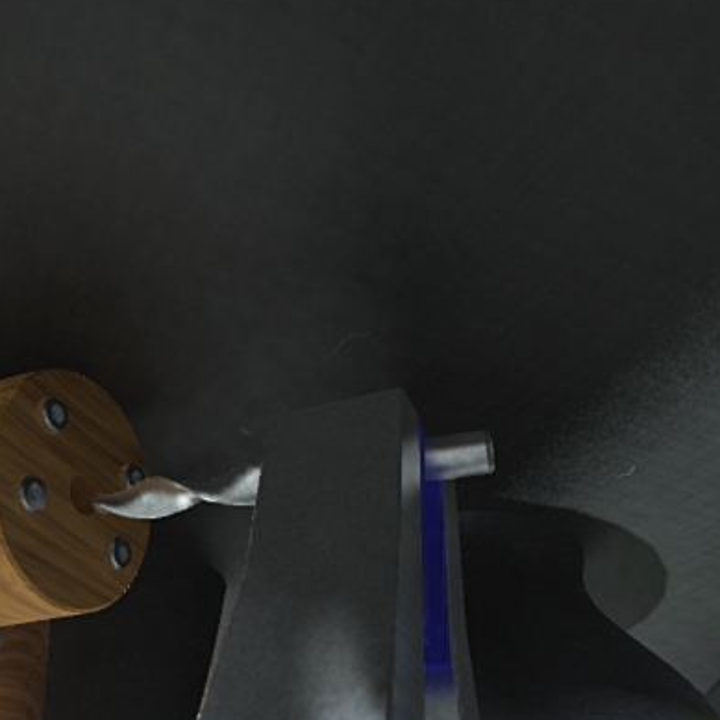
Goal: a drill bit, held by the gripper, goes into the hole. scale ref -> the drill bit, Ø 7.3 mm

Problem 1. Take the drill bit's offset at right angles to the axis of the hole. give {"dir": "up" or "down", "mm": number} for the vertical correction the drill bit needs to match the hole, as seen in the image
{"dir": "up", "mm": 2.5}
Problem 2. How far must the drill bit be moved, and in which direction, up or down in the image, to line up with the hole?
2.5 mm up
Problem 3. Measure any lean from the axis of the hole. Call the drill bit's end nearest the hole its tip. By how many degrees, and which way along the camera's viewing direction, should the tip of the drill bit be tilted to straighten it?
5° away from the camera
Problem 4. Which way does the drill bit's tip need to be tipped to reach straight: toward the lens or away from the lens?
Away from the lens, by 5°.
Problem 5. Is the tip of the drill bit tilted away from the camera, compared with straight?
No
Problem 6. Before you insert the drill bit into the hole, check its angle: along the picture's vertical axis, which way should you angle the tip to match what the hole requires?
Down
